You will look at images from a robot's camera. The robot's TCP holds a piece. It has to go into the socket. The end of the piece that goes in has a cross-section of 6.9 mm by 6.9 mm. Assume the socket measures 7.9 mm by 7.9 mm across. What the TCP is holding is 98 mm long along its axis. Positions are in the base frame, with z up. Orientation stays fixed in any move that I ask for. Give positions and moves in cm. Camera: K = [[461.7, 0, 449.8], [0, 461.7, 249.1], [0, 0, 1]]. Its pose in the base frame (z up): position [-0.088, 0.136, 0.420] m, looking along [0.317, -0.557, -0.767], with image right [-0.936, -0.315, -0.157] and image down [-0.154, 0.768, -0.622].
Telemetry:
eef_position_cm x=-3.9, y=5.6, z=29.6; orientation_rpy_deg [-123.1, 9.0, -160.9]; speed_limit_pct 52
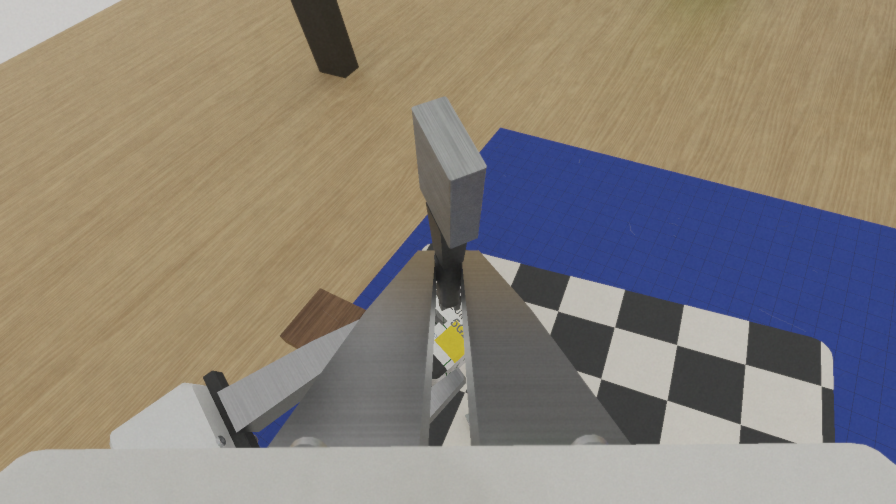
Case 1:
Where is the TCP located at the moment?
x=-3.9, y=5.6, z=29.6
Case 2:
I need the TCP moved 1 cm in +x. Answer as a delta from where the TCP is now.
x=1.0, y=0.0, z=0.0
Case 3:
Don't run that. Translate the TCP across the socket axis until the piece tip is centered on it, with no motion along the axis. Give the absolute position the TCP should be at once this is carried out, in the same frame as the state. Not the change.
x=-3.2, y=5.5, z=29.8
